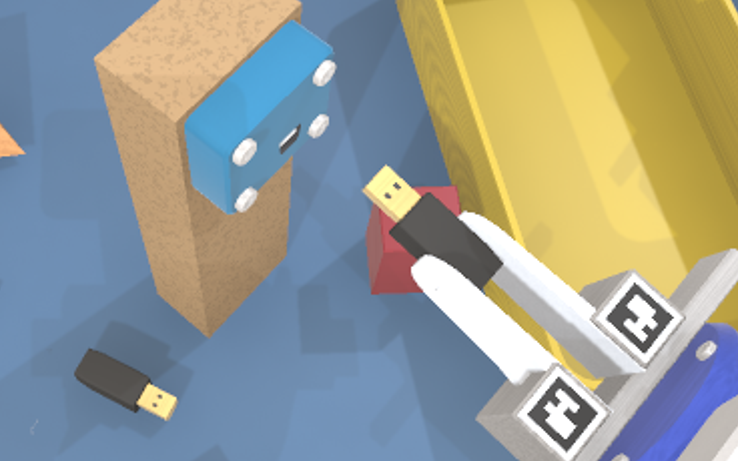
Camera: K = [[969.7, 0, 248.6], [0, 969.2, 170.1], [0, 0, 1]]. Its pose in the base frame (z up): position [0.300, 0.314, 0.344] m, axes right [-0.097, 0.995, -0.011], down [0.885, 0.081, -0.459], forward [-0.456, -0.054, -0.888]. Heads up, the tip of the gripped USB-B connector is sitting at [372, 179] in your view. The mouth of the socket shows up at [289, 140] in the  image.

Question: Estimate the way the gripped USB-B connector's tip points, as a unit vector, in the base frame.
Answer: [-0.59, -0.78, 0.22]
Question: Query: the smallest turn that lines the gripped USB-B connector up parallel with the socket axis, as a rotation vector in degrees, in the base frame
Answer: [10, -7, 1]
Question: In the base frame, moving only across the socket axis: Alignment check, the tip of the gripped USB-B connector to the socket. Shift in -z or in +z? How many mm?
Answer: -z, 1.4 mm
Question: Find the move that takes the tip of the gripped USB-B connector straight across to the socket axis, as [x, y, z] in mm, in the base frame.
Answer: [3.7, -2.7, -1.4]
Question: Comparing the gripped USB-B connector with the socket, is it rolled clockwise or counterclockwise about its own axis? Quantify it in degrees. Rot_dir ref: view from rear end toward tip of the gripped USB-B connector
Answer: Unclear from this view: probably between 21° clockwise and 9° counterclockwise. I'd look again from closer, or from another side.
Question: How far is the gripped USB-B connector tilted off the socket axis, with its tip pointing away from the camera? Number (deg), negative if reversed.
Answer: -11
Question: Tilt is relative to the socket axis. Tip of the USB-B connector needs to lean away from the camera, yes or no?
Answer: Yes
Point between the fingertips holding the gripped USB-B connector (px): [437, 239]
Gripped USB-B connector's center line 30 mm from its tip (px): [461, 261]
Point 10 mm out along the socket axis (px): [319, 162]
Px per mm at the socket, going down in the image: 3.9
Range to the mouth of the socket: 25.2 cm
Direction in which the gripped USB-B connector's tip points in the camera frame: [-0.72, -0.68, 0.12]
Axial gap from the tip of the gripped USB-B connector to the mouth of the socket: 23.5 mm
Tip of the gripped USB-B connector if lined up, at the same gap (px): [360, 193]
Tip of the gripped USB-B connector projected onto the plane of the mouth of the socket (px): [301, 126]
